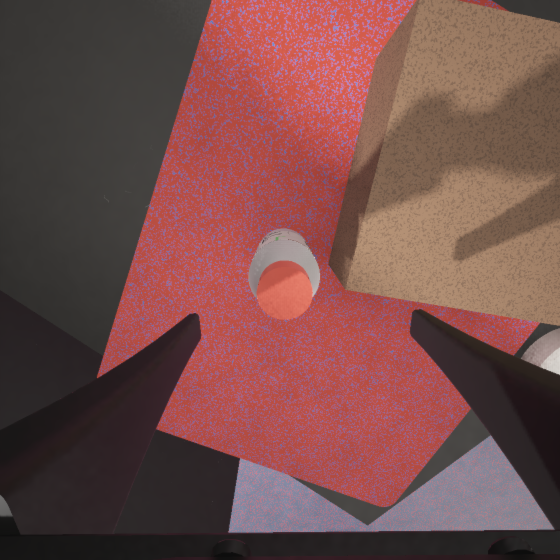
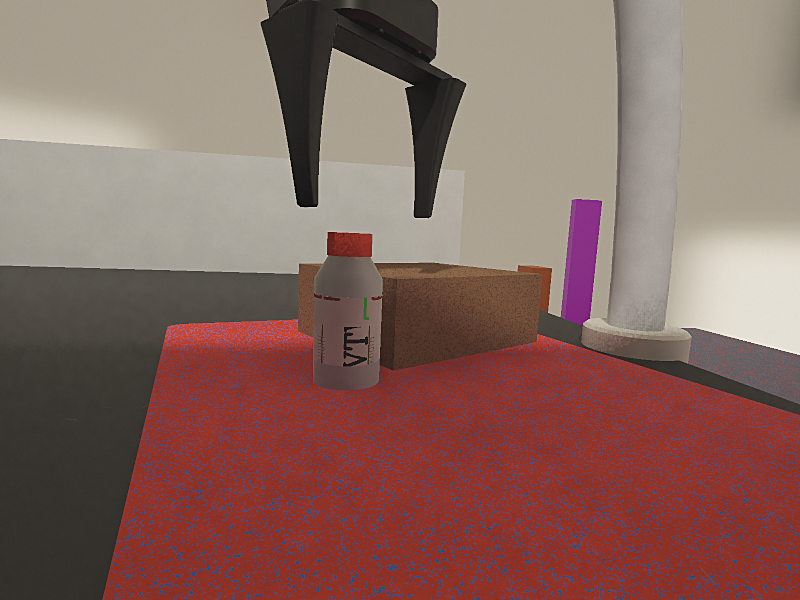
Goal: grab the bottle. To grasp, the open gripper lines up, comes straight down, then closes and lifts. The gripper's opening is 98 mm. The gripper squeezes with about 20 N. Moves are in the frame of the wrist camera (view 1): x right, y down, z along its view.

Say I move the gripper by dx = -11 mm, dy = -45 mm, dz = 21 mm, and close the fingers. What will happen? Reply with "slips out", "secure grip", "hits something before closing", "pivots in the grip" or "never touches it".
never touches it

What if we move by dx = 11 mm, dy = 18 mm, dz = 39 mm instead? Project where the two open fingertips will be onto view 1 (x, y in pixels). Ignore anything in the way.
(236, 345) and (398, 342)

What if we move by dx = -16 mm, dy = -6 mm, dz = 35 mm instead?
(190, 305) and (355, 302)

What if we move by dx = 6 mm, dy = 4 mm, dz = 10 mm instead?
(217, 331) and (412, 327)
